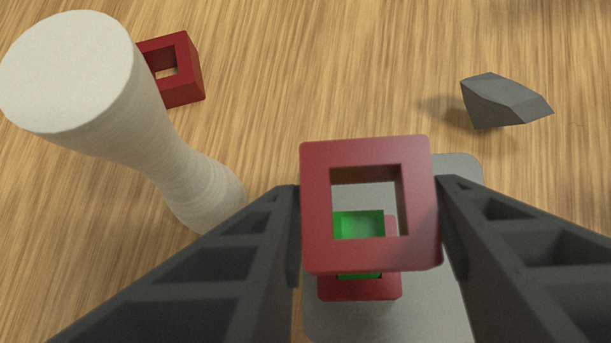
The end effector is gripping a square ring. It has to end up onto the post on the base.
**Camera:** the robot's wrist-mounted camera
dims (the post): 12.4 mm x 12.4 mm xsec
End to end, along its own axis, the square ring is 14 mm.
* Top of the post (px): (359, 233)
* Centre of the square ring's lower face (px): (364, 214)
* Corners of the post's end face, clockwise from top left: (341, 217), (376, 215), (379, 251), (342, 252)
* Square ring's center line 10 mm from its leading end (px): (366, 205)
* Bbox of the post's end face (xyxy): [341, 215, 379, 252]
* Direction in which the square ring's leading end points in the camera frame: [0.09, 0.28, 0.95]
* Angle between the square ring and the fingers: 46.6°
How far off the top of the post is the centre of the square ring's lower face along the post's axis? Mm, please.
Hard to tell from nearly end-on: probably 0 to 11 mm. A look from the side would settle it.
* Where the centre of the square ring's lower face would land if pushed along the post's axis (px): (363, 221)
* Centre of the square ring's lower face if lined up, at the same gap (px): (360, 227)
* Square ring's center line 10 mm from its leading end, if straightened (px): (366, 202)
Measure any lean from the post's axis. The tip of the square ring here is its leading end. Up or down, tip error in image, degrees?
Up 3.2°
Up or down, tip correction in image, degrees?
Down 3.2°
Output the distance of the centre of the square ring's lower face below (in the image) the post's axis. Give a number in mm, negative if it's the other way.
-3.0
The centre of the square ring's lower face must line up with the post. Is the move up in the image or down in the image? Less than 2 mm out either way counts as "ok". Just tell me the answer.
Down
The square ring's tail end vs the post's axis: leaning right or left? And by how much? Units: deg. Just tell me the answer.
Right, 0.3°
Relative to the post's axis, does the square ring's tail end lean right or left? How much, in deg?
Right, 0.3°
